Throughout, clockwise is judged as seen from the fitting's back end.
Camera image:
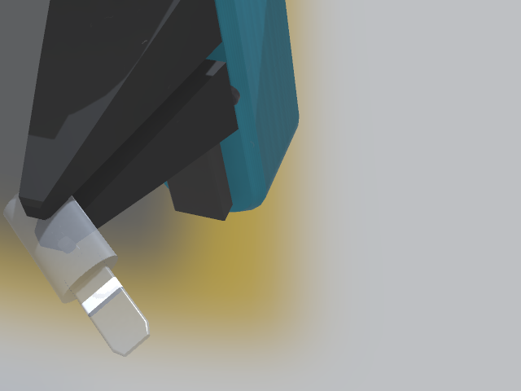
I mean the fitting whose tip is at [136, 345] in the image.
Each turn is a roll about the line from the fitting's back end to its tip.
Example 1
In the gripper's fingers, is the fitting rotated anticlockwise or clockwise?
Clockwise
